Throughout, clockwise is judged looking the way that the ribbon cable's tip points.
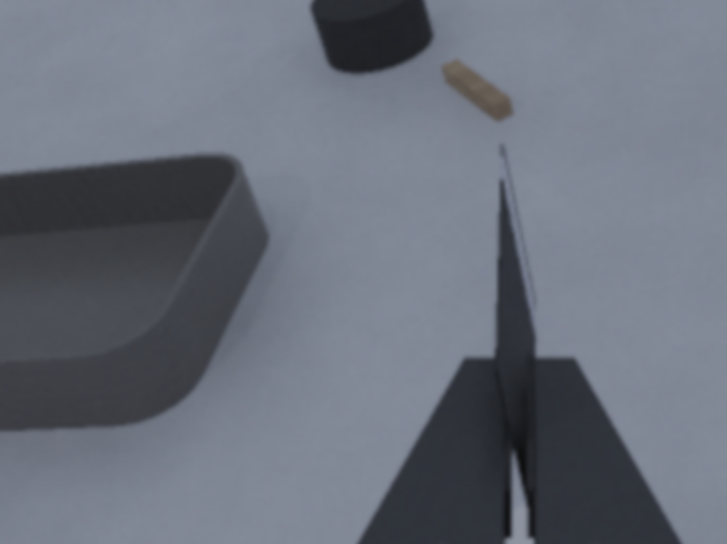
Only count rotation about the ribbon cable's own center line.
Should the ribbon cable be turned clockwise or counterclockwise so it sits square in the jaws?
clockwise
